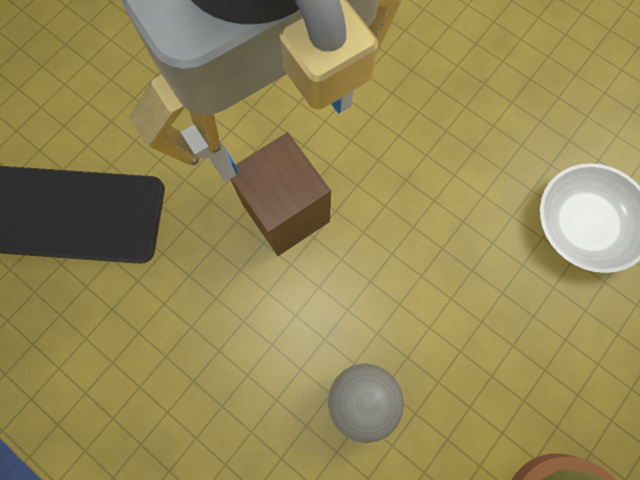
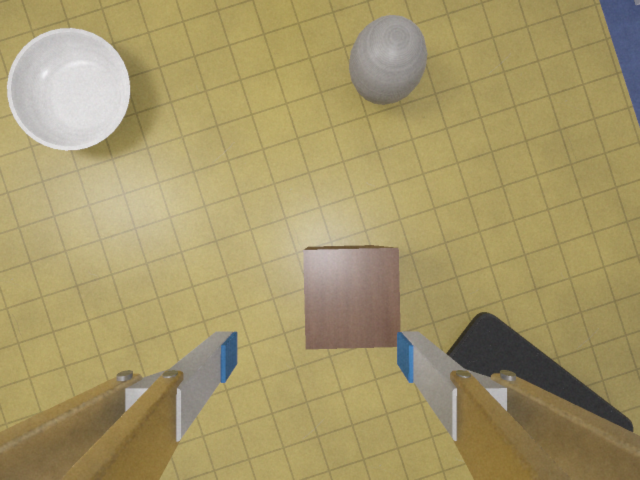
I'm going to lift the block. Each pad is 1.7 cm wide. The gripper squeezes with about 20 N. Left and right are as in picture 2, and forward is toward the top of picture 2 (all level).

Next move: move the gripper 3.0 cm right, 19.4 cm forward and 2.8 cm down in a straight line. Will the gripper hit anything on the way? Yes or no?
No
